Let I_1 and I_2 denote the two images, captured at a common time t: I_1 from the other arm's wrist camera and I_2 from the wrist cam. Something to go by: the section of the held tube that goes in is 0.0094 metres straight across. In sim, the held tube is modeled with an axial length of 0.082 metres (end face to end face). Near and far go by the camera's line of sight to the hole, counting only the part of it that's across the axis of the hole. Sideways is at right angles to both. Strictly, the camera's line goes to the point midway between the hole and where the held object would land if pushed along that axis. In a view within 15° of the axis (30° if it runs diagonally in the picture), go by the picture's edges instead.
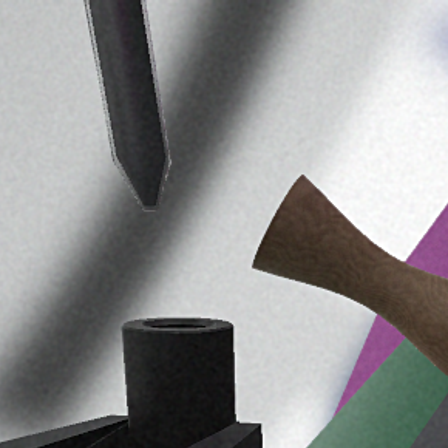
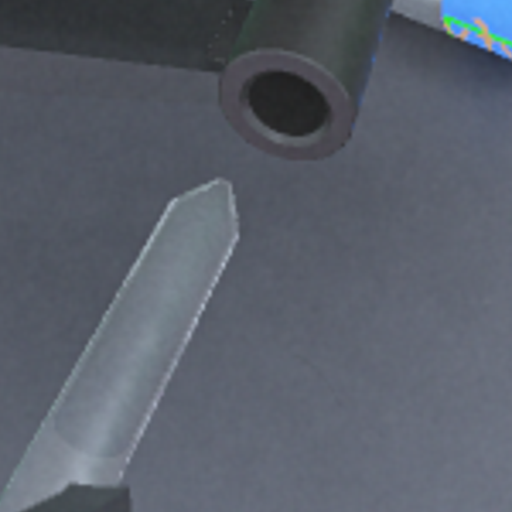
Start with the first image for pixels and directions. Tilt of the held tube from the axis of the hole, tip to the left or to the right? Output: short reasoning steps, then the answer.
Tip at x=150, y=210
30 mm back along its center line: x=119, y=27
If it were straight, that would be at x=140, y=30
The difference has a component of 21.0 px to the left
At about 6.82 px/mm, that's 21.0 / 6.82 = 3.1 mm
Its rear end leans asin(3.1 / 30) = 6° that way, so its tip points to the right
=> right
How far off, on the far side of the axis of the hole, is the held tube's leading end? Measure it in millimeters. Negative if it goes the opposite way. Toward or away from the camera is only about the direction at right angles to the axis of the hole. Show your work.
The first image: tip at x=150, y=210, hole at x=179, y=323
The second image: tip at x=222, y=185, hole at x=286, y=109
Let g be the gap along the axis, d the offset away from the first image's camera, and s the offset to the right in the first image
s ≈ -4.0 mm
In the first image it looks 21.0 mm out along the axis: 0.99 g + 0.14 d = 21.0
In the second image it looks -4.1 mm across the axis (right is positive): 0.74 d + 0.68 s = -4.1
Solving: g = 21.5 mm, d = -1.9 mm
=> -1.9
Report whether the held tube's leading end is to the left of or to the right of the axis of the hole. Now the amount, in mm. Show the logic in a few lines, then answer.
Tip at x=150, y=210, hole at x=179, y=323
Gap along the axis ≈ 21.5 mm
Pushed straight in, it lands at x=156, y=324
Its miss has a component of 22.8 px to the left
Scale that way ≈ 5.65 px/mm
Offset = 22.8 / 5.65 = 4.0 mm
=> 4.0 mm left
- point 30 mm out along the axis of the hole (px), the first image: x=172, y=165
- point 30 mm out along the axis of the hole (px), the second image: x=233, y=249
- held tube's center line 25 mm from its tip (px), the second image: x=158, y=306
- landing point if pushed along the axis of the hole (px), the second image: x=262, y=89
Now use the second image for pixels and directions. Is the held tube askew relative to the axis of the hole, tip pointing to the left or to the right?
right
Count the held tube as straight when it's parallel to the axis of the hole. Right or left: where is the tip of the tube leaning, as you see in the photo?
right
